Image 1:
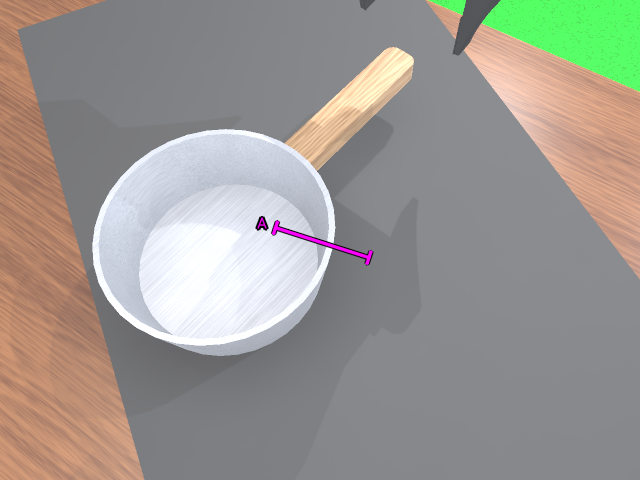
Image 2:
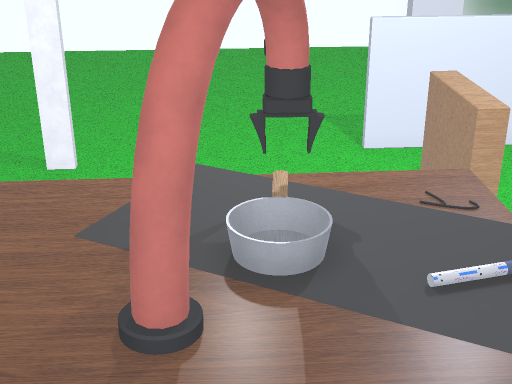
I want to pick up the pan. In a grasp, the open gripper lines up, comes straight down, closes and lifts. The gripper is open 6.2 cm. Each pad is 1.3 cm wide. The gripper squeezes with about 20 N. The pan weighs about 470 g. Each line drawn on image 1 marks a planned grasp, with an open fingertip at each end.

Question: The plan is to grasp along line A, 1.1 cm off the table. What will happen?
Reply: It swings in the fingers, since they grip too far from its center of mass.
